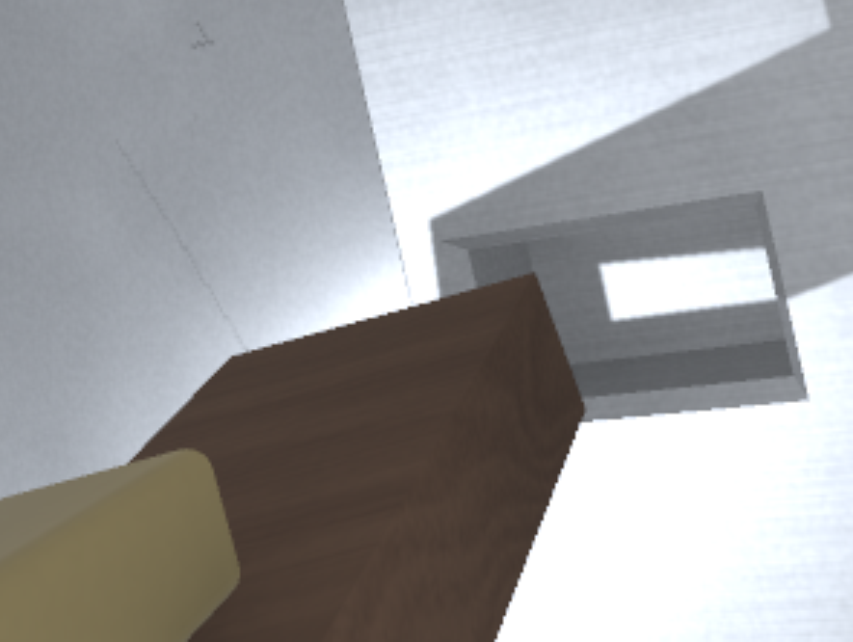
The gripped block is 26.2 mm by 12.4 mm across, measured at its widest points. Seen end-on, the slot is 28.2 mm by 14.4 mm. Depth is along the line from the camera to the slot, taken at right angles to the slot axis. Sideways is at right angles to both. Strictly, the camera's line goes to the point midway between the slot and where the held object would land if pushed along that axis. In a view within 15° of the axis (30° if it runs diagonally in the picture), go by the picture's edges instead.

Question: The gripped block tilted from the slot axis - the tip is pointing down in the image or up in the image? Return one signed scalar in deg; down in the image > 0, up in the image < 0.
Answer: -14

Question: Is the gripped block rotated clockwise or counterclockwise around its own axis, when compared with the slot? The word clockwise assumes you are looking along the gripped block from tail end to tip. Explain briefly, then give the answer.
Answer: Across its tip, its midline runs from (389, 319) to (435, 433)
Matched to the slot, that would run from (392, 318) to (432, 434)
So it's rolled about 3° counterclockwise
Answer: counterclockwise

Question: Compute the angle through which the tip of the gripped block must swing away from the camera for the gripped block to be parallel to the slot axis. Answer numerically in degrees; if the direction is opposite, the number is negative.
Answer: -9

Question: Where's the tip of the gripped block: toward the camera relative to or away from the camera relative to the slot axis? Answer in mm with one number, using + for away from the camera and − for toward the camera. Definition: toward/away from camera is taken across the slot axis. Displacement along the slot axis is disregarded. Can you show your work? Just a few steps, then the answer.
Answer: Tip at (412, 376), slot at (616, 317)
Gap along the axis ≈ 8.7 mm
Pushed straight in, it lands at (473, 336)
Its miss has a component of 130.4 px away from the camera
Scale that way ≈ 9.88 px/mm
Offset = 130.4 / 9.88 = 13.2 mm
Answer: 13.2
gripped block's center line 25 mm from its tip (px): (269, 590)
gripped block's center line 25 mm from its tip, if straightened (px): (166, 540)
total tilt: 17°
